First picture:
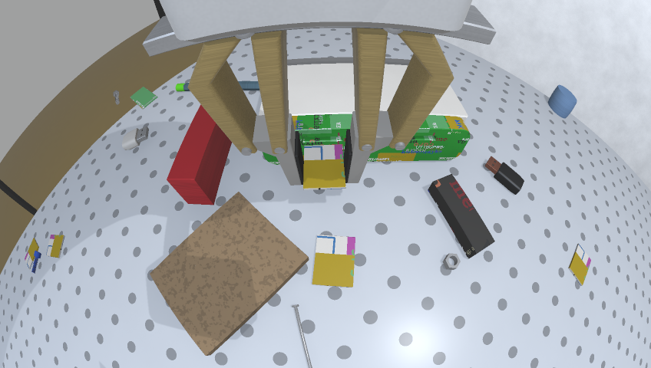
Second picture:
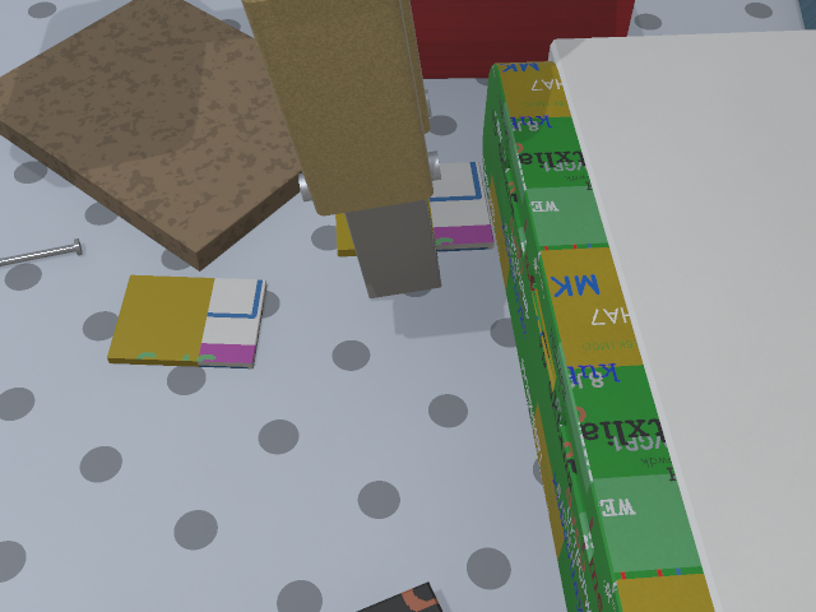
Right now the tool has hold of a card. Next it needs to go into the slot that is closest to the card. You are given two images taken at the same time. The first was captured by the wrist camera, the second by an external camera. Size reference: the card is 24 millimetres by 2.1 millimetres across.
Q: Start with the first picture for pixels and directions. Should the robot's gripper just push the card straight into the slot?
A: Yes. It's lined up and straight, so slide it straight in.
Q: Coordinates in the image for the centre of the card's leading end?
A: (323, 145)
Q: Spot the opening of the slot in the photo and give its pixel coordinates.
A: (322, 139)
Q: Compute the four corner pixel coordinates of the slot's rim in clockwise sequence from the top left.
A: (302, 138), (341, 136), (341, 140), (303, 141)
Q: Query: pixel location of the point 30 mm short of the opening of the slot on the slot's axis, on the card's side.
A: (323, 176)
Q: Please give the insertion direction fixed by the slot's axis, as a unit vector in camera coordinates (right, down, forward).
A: [-0.03, -0.84, 0.54]
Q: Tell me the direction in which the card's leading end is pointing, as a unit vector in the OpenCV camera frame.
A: [-0.03, -0.84, 0.54]
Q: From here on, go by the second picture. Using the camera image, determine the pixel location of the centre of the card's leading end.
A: (486, 204)
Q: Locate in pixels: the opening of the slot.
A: (515, 203)
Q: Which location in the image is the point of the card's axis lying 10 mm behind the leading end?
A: (439, 206)
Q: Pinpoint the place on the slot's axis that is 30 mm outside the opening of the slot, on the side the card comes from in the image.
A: (374, 209)
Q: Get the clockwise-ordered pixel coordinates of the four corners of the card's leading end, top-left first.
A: (479, 161), (494, 242), (493, 249), (478, 168)
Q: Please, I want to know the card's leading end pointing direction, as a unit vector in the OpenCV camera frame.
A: [1.00, -0.05, 0.07]
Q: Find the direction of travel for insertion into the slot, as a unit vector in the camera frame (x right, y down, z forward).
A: [1.00, -0.05, 0.07]
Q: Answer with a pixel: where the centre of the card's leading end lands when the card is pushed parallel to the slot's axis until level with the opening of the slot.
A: (515, 202)
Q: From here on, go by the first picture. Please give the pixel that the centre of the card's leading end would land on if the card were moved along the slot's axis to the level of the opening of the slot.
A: (322, 138)
